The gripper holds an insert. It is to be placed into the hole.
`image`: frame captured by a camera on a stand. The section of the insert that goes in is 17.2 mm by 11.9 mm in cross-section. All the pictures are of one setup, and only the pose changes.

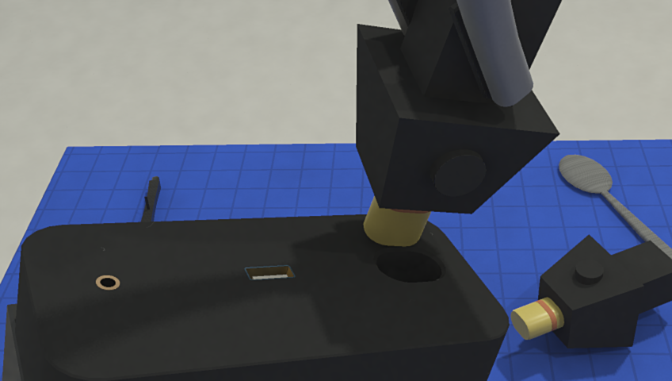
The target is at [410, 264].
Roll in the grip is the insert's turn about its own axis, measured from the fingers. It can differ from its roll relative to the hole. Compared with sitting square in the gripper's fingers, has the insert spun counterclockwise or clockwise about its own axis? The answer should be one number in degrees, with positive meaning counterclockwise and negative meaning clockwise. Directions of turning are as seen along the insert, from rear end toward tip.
-17

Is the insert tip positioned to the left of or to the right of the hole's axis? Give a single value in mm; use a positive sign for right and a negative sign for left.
-7.9

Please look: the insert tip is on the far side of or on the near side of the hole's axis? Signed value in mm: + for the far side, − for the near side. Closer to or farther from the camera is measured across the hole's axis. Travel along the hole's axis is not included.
8.2

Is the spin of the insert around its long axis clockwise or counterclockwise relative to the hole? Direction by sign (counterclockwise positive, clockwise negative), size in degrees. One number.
-8

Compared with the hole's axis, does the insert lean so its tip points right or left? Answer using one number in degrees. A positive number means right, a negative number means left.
-5

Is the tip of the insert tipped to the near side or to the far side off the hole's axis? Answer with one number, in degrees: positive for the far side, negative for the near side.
6

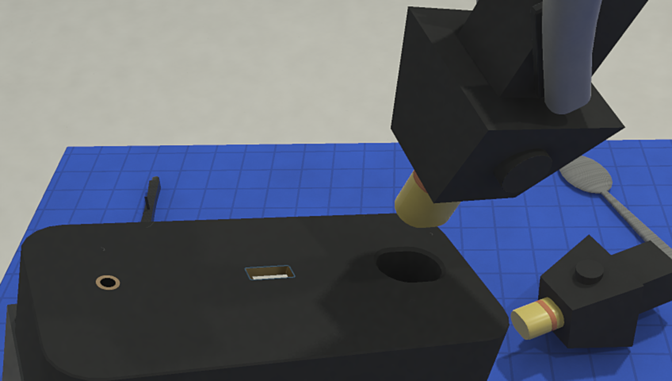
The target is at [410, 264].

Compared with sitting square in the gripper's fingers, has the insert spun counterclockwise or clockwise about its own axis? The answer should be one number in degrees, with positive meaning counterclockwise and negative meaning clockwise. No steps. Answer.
0

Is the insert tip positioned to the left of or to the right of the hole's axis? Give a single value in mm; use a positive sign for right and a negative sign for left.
-1.7

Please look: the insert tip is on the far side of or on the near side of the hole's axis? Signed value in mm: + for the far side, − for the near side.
3.9

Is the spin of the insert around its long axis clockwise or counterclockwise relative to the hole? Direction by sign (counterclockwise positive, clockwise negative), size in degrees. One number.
6

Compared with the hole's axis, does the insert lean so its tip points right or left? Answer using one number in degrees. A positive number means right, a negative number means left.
-12

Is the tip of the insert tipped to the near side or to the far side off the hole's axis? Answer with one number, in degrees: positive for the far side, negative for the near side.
11

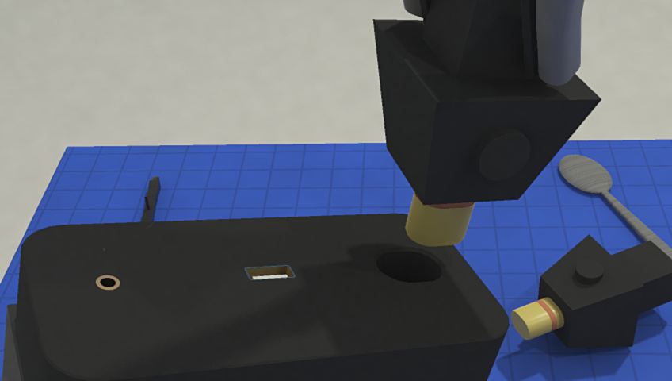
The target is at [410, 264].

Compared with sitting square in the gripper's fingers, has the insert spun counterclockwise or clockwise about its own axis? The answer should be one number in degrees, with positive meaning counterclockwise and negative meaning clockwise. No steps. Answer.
-30

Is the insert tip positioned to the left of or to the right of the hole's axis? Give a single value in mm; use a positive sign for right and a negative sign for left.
3.8

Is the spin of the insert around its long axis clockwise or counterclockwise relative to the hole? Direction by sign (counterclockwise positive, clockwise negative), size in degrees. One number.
-4

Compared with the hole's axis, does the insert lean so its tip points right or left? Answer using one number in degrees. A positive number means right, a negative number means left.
2

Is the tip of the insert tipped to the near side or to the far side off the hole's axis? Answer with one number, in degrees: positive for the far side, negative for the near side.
4

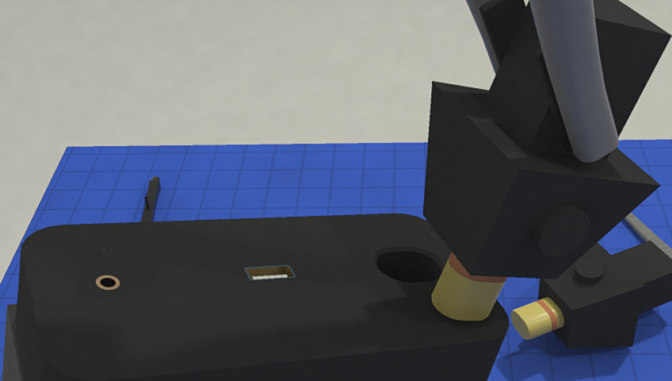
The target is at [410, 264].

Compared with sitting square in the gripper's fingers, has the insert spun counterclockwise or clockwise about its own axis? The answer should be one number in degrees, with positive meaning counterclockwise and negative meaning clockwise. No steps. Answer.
0

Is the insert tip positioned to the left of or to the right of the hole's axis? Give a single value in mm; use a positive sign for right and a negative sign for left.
16.4

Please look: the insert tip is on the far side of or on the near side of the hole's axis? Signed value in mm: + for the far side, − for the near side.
-13.4

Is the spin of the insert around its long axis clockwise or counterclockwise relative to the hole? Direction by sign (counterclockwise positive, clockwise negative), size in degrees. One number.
0

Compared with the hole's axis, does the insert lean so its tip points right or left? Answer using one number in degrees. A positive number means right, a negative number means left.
-5

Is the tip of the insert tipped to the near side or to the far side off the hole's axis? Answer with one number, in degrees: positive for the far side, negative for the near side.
-4

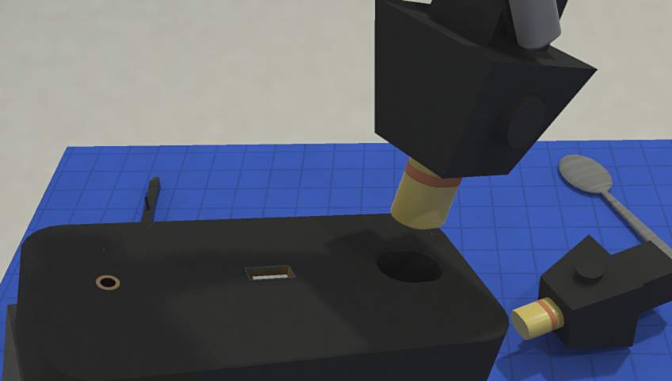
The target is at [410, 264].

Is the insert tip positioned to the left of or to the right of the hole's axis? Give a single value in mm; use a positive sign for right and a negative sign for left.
-2.1

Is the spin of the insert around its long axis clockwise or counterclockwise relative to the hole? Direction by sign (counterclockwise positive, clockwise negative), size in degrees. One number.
16

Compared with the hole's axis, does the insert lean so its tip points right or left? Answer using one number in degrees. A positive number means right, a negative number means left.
-3

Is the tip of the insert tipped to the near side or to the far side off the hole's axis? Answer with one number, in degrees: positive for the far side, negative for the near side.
-8

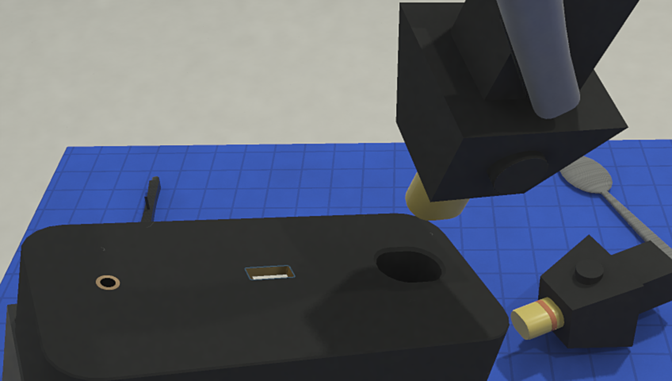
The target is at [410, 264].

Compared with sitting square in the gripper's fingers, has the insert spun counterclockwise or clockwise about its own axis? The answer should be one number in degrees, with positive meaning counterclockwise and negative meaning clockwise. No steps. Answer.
0

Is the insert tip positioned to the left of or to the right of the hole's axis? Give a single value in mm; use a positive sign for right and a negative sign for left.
0.9

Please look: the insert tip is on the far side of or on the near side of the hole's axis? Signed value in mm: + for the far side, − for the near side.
2.3

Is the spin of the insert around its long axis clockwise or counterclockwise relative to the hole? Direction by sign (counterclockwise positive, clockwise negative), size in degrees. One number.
0

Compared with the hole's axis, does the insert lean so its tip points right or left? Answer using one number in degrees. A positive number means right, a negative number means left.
-8

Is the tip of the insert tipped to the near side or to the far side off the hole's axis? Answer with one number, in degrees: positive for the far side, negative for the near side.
18

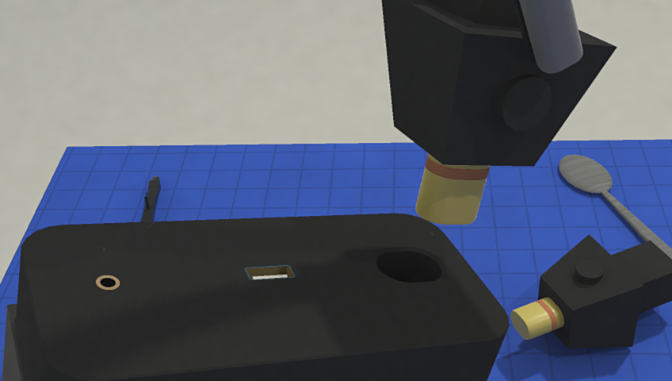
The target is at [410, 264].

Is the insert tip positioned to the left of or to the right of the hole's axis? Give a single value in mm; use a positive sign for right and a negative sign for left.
4.9

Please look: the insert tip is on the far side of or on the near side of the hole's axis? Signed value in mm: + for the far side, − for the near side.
-4.9

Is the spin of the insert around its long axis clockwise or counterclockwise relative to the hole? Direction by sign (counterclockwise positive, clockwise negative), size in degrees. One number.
0

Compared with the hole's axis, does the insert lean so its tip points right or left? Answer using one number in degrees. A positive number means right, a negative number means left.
4

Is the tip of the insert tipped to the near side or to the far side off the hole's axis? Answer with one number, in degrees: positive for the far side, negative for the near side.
-8

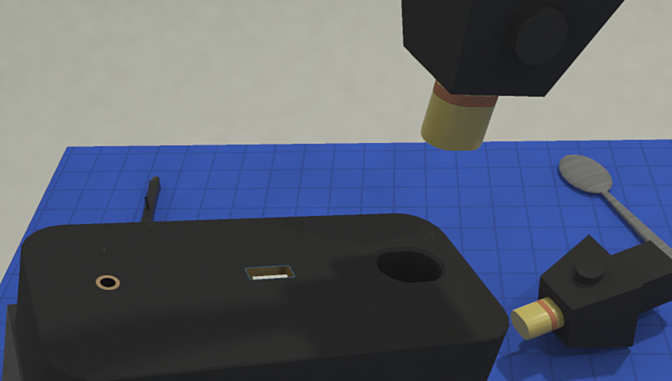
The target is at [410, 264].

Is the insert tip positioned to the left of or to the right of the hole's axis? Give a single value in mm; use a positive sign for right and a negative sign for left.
0.0

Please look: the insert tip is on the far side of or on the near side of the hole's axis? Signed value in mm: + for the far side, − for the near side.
0.0

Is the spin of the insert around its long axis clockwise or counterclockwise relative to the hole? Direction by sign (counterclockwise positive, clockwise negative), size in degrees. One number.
0

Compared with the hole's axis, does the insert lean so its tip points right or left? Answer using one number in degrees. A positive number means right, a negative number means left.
0

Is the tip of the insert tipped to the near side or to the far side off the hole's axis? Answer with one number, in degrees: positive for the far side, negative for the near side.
0
